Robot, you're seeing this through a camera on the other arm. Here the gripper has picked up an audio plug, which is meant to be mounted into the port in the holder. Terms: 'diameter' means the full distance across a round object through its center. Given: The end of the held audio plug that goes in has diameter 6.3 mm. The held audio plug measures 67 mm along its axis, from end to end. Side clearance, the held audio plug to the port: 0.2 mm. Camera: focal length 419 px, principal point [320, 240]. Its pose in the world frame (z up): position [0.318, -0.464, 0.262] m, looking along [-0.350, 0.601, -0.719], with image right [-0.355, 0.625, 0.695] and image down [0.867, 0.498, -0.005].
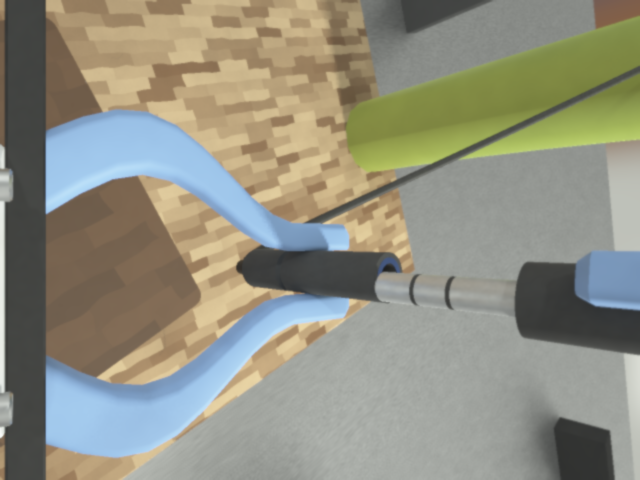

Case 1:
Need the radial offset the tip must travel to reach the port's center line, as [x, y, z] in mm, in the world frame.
[-4.0, 4.0, -0.3]

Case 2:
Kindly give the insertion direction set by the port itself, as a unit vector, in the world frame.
[0.02, -0.05, -1.00]

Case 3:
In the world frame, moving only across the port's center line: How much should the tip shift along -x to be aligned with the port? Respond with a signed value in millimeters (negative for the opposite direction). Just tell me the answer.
4.0

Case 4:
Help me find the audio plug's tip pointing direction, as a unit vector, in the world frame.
[0.02, -0.05, -1.00]

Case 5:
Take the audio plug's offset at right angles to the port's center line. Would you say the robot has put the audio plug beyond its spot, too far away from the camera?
No
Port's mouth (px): [389, 277]
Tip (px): [380, 286]
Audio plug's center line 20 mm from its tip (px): [469, 294]
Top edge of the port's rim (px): [389, 263]
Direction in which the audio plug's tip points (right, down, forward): [-0.73, 0.00, 0.68]
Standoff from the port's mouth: 1.5 mm
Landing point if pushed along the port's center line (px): [375, 285]
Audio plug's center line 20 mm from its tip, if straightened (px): [469, 294]
